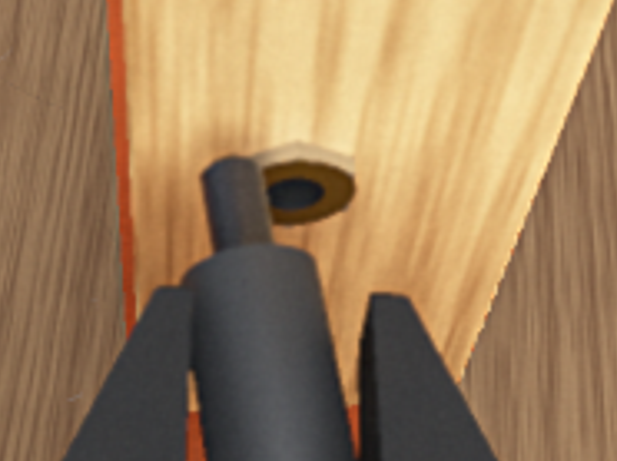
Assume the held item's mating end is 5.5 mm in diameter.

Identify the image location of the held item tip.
[228, 166]

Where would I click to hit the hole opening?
[293, 194]

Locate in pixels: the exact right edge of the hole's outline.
[324, 191]

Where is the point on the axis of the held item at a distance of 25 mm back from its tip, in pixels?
[276, 433]

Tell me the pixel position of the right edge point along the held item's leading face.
[250, 162]

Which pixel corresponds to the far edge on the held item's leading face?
[230, 177]

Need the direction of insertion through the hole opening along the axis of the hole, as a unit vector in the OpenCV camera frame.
[-0.05, -0.86, 0.51]

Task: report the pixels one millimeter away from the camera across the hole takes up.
5.5

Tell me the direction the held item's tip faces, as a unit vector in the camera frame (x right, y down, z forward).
[-0.14, -0.87, 0.48]

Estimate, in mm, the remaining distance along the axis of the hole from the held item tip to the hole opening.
3.3 mm

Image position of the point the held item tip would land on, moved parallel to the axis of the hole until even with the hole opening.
[226, 135]

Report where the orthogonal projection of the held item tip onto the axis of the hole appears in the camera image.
[296, 223]

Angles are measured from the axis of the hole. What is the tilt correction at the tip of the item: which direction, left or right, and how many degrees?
Right, 5°

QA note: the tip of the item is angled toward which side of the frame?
Left

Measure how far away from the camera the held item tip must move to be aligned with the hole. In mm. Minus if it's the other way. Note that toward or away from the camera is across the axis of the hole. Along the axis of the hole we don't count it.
11.0

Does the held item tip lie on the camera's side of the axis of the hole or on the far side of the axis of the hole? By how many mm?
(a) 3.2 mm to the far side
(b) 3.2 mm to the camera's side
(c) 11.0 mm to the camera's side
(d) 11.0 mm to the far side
c

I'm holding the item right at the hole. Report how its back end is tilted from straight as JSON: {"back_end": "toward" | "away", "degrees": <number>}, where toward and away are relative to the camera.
{"back_end": "away", "degrees": 2}

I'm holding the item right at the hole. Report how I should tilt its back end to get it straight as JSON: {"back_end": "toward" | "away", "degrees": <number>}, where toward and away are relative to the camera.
{"back_end": "toward", "degrees": 2}

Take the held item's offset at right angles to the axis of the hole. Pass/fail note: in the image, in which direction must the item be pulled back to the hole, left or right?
Right

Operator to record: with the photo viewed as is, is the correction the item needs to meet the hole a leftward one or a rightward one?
Rightward
